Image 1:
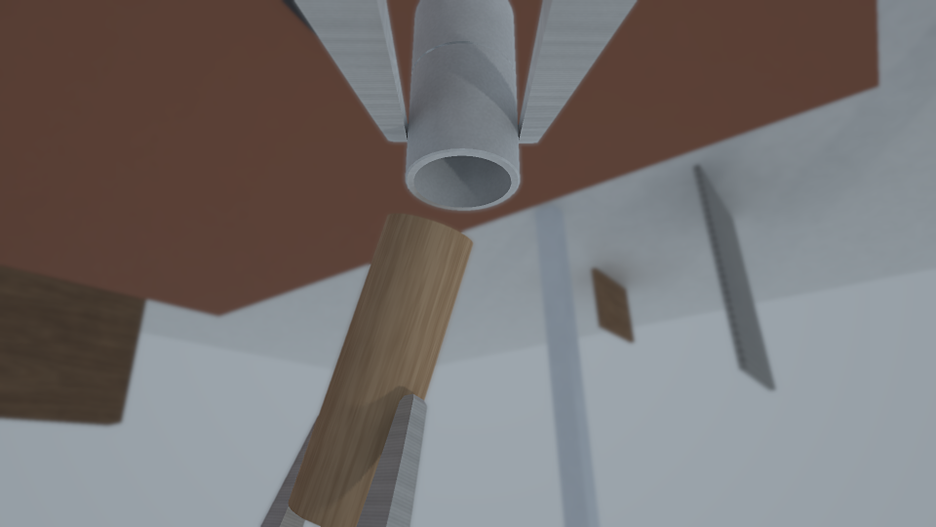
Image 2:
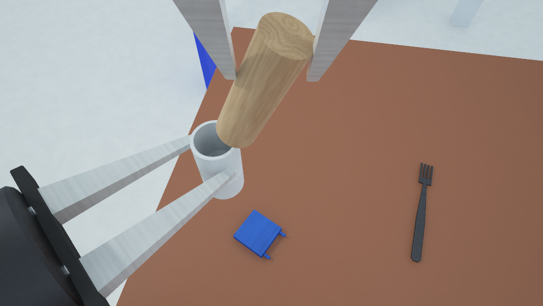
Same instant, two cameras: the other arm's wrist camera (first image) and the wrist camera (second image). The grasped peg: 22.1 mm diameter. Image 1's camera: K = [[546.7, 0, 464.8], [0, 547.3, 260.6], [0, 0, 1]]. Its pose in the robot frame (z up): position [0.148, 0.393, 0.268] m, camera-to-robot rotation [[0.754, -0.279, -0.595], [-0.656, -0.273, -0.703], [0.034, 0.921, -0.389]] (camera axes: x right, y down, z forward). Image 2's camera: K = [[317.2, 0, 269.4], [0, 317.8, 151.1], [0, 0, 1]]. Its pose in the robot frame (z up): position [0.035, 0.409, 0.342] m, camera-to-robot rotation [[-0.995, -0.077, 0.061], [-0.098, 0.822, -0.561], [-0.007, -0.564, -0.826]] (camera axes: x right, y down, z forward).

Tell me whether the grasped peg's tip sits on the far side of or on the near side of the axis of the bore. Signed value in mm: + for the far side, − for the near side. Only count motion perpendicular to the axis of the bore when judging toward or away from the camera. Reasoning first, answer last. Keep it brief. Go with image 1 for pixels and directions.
Image 1: tip at (430, 231), bore at (462, 183)
Image 2: tip at (236, 129), bore at (214, 139)
Let g be the gap along the axis, d the offset away from image 1's camera, and s the offset to the right in image 1
s ≈ -7.4 mm
In image 1 it looks 11.5 mm out along the axis: 0.85 g + 0.52 d + 0.02 s = 11.5
In image 2 it looks 12.5 mm across the axis (right is positive): 0.91 d - 0.41 s = 12.5
Solving: g = 7.3 mm, d = 10.4 mm
Answer: 10.4
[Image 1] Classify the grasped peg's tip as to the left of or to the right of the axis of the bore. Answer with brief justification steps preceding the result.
Tip at (430, 231), bore at (462, 183)
Gap along the axis ≈ 7.3 mm
Pushed straight in, it lands at (431, 204)
Its miss has a component of 30.7 px left
Scale that way ≈ 4.13 px/mm
Offset = 30.7 / 4.13 = 7.4 mm
Answer: Left
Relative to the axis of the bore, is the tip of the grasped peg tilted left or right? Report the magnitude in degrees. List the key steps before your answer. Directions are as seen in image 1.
Tip at (430, 231)
50 mm back along its center line: (363, 434)
If it were straight, that would be at (422, 445)
The difference has a component of 63.9 px left
At about 4.6 px/mm, that's 63.9 / 4.6 = 13.9 mm
Its tail end leans asin(13.9 / 50) = 16° that way, so its tip points right
Answer: Right, 16°
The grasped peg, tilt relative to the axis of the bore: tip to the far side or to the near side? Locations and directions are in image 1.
Near side
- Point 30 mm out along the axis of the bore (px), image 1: (461, 305)
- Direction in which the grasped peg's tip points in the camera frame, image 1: [0.29, -0.94, 0.19]
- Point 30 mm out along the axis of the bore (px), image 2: (205, 102)
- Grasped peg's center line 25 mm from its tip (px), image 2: (250, 103)
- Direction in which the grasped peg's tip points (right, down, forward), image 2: [-0.36, 0.44, 0.83]
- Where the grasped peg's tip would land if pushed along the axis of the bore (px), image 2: (237, 137)
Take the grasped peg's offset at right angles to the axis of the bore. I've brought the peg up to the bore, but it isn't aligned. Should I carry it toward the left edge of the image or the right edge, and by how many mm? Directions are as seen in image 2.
The left edge, 12.6 mm
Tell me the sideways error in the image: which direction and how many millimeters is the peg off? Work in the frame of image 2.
Right, 12.6 mm
